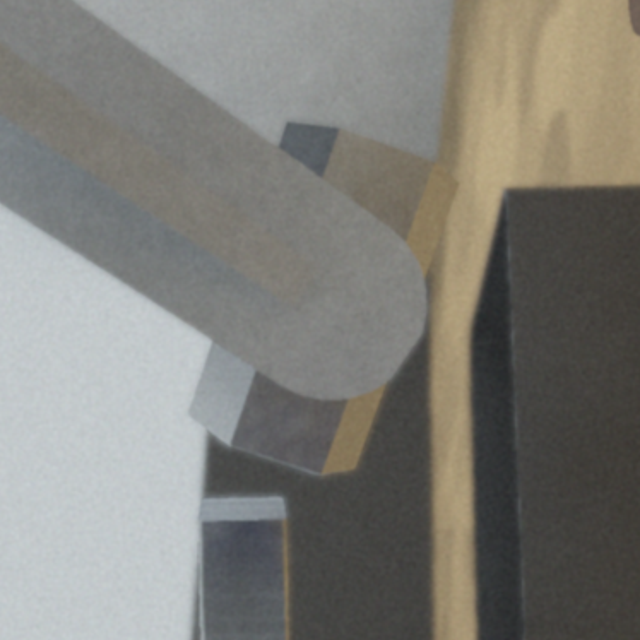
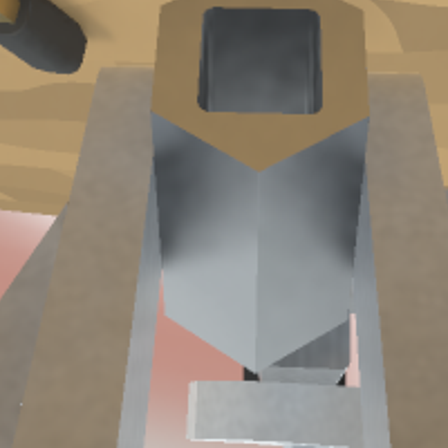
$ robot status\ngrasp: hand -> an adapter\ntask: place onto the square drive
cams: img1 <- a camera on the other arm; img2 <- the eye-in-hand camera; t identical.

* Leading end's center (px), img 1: [270, 445]
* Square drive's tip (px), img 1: [241, 508]
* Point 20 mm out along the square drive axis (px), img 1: [236, 231]
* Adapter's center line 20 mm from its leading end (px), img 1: [360, 191]
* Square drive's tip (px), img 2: [303, 314]
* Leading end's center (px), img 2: [257, 267]
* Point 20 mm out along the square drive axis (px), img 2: [309, 276]
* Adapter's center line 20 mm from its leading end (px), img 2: [260, 89]
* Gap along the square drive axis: 4.0 mm
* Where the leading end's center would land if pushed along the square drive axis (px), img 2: [257, 275]
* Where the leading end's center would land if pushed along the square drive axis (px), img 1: [271, 496]

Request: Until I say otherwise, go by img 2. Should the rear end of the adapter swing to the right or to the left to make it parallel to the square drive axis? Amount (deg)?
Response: Left, 1.3°

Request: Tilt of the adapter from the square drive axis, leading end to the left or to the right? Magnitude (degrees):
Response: Left, 1.3°

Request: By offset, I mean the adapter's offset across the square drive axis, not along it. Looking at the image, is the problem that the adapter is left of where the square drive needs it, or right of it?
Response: It's left of it.

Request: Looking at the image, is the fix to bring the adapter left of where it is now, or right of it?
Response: The fix is to bring it right.

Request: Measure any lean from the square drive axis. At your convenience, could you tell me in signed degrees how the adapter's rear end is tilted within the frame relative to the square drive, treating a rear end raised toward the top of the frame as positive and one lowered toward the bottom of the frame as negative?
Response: +20.1°

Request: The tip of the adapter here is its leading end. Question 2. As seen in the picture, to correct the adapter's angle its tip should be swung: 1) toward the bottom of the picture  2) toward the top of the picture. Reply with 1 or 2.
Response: 2

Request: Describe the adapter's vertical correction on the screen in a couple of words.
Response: Move it down

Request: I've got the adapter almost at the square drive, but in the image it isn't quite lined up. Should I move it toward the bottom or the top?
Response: bottom
